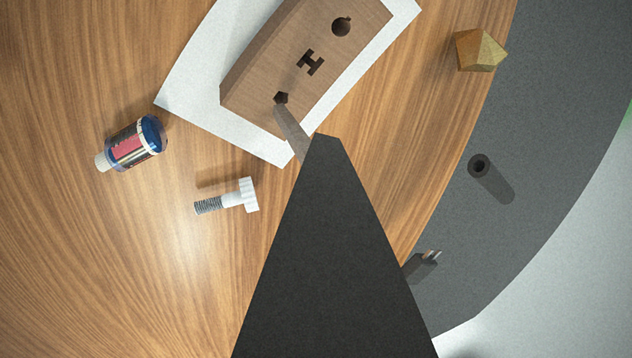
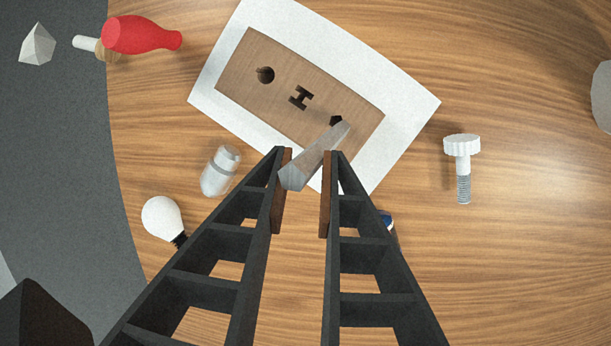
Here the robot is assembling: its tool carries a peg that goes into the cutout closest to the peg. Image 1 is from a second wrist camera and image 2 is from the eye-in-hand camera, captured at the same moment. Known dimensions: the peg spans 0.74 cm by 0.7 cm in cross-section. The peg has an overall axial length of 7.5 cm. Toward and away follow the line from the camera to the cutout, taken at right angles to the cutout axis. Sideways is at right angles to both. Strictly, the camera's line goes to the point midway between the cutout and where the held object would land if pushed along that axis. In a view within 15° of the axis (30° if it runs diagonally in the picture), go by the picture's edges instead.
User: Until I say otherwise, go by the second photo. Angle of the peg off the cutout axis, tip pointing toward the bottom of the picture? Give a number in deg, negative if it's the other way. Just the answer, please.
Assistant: -1
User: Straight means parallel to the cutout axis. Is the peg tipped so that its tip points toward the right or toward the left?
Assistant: Its tip points toward the right.
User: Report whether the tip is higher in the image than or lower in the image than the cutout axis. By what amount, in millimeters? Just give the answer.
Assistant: 1.5 mm lower
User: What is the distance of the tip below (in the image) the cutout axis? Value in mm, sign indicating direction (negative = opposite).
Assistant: 1.5
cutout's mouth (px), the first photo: [281, 98]
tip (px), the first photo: [279, 110]
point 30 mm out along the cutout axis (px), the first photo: [296, 126]
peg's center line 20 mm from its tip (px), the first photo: [288, 124]
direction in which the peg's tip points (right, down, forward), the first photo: [-0.31, -0.50, 0.81]
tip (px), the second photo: [343, 126]
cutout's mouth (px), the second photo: [336, 122]
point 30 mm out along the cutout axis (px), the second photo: [331, 132]
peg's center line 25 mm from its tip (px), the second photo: [333, 136]
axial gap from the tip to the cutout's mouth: 5.1 mm
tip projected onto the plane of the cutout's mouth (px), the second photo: [344, 125]
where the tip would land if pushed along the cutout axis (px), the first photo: [277, 106]
